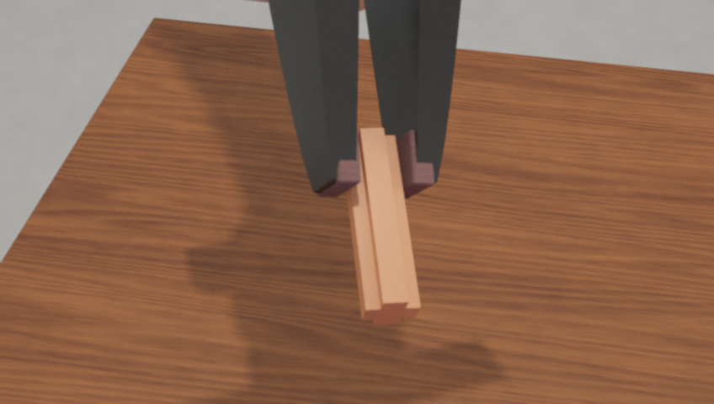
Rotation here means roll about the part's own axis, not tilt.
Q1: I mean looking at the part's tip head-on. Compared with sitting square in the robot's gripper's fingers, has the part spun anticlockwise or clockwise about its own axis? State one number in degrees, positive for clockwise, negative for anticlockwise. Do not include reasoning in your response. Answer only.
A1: -10

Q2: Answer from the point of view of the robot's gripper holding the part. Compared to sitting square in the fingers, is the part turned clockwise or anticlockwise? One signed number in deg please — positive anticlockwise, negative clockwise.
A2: -10

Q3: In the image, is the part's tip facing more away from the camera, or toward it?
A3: Toward

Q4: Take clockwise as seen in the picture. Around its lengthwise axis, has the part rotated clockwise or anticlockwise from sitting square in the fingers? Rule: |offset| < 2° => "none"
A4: Anticlockwise

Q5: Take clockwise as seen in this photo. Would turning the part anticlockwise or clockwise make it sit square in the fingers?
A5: Clockwise
